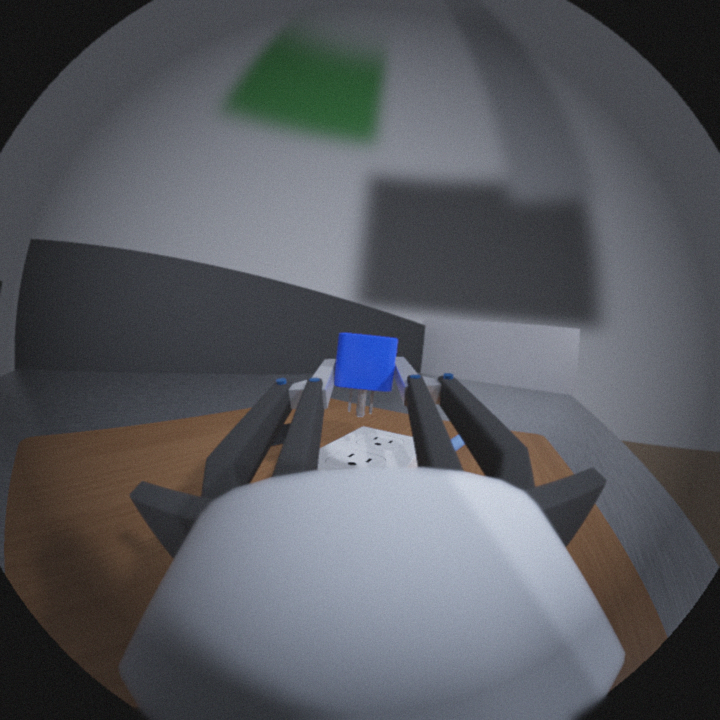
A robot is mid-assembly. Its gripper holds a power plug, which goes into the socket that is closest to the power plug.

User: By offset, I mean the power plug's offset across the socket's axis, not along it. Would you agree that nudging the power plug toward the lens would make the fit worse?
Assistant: Yes
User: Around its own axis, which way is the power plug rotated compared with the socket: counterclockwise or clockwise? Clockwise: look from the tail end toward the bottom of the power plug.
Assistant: counterclockwise
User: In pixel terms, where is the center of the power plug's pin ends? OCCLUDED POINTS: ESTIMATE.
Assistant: (359, 413)
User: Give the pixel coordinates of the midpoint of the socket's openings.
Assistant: (356, 460)
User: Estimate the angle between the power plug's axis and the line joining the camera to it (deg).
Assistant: 75.7°
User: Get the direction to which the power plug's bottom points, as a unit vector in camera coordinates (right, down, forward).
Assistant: [-0.10, 0.99, 0.04]
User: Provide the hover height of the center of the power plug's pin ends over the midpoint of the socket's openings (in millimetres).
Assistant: 32 mm
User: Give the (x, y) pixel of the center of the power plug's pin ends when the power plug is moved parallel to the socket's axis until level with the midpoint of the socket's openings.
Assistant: (354, 463)
